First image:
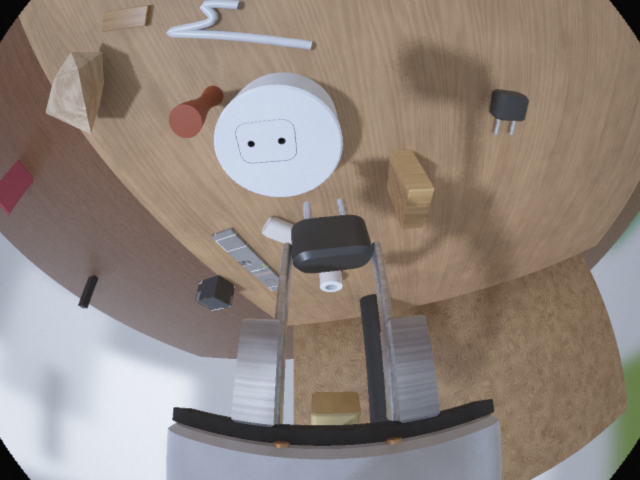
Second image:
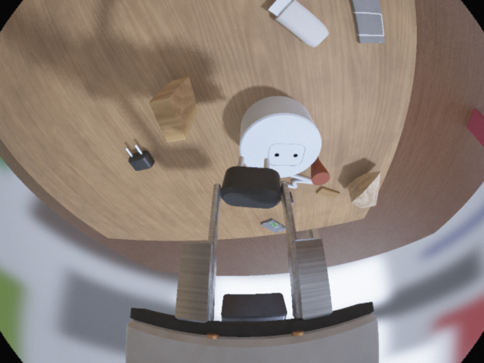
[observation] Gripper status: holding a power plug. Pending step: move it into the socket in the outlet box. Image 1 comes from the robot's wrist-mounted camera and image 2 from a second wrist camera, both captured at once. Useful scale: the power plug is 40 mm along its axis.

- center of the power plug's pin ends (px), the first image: (323, 201)
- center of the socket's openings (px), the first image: (266, 142)
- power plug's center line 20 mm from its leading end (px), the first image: (328, 230)
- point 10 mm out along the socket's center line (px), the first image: (263, 150)
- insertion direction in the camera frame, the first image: [-0.03, -0.78, 0.62]
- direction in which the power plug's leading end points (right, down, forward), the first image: [-0.11, -0.80, 0.58]
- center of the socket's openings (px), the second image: (286, 155)
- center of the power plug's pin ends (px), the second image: (254, 158)
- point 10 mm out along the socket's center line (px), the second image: (287, 162)
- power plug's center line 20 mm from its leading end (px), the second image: (252, 177)
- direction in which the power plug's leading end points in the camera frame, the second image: [0.11, -0.73, 0.67]
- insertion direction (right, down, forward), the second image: [0.03, -0.76, 0.64]
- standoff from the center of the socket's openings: 31.1 mm
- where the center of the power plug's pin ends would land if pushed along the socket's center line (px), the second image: (253, 135)
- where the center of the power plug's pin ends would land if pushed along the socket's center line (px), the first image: (321, 170)

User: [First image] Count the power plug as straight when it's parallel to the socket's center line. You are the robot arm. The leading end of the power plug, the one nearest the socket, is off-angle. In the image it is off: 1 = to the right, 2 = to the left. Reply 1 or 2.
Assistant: 2

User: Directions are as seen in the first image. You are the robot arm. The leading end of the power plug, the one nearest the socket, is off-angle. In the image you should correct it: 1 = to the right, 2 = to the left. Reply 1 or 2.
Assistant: 1

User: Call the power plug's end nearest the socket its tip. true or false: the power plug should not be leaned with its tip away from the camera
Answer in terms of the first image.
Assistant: false

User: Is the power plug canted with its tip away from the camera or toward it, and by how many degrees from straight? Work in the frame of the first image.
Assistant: Tip toward the camera, 1.6°

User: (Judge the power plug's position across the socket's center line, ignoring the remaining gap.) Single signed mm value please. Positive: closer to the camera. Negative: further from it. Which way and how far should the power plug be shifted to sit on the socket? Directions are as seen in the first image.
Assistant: 16.9

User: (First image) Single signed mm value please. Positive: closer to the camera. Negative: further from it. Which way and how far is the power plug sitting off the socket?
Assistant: -16.9

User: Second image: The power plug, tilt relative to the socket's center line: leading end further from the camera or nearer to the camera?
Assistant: further

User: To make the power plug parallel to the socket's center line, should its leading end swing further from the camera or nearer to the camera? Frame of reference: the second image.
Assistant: nearer
